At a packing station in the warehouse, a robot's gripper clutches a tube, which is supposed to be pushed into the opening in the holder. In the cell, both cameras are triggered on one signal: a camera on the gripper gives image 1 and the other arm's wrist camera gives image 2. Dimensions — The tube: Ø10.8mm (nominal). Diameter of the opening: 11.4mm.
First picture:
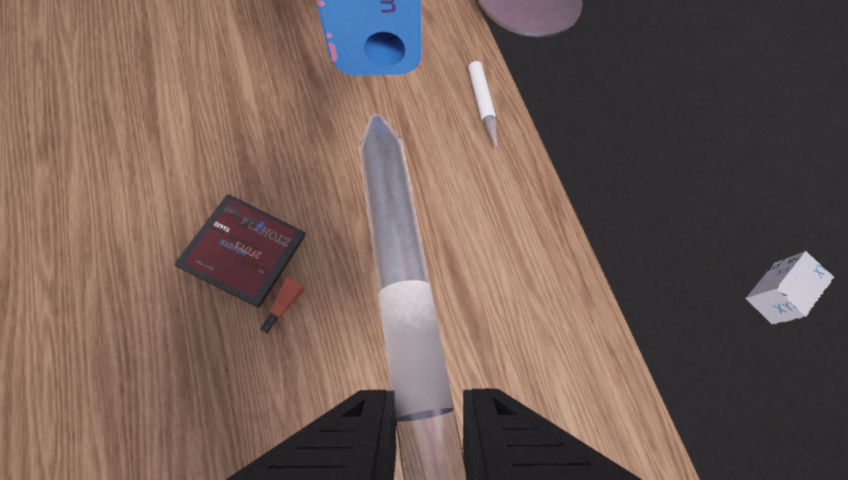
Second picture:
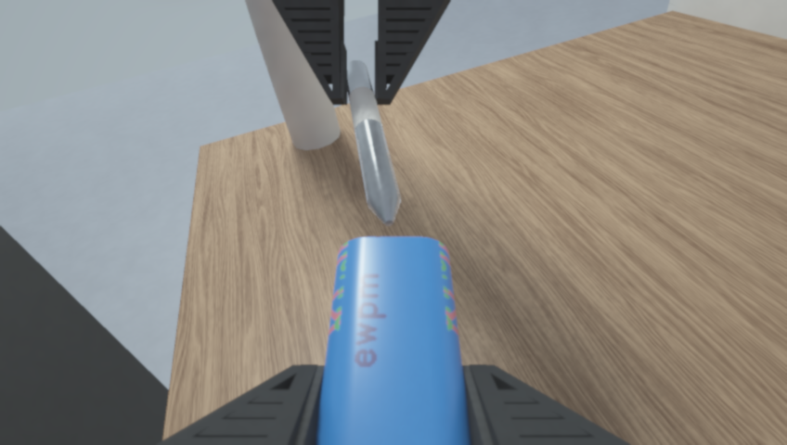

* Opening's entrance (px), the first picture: (384,49)
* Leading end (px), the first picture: (376,117)
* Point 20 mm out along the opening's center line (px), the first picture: (382,103)
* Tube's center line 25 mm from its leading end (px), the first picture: (389,198)
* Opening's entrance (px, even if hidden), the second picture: (382,285)
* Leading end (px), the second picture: (389,223)
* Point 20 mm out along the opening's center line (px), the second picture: (383,228)
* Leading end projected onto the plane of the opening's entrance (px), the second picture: (388,288)
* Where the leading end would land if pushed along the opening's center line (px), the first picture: (379,53)
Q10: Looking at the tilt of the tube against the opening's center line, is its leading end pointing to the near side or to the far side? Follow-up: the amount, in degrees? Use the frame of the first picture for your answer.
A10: 2 degrees to the far side
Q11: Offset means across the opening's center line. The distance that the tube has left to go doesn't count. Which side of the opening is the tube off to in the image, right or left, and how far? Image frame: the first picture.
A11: Left, 1.4 mm
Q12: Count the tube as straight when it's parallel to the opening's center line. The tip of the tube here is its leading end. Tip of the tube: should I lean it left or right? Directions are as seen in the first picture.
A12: Right.
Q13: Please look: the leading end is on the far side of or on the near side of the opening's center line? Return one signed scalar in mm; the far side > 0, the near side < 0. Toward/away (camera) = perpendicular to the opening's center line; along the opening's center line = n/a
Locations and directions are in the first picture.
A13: 1.6
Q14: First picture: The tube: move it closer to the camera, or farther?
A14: Closer
